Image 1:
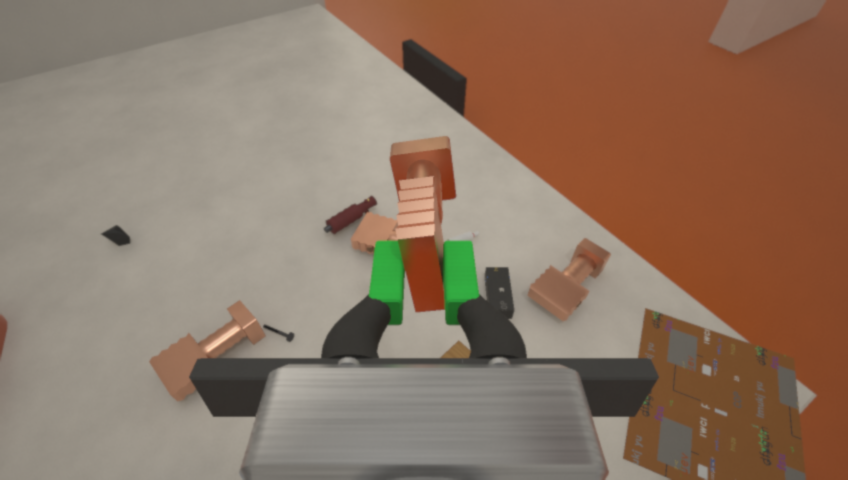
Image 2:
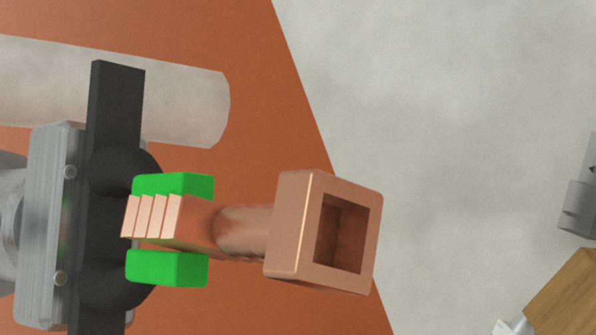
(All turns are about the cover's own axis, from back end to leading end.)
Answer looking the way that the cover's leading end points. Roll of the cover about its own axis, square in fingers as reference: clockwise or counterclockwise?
Counterclockwise
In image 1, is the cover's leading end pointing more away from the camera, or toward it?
Away
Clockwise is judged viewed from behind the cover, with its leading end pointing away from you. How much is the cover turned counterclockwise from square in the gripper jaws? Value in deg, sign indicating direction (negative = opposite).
9
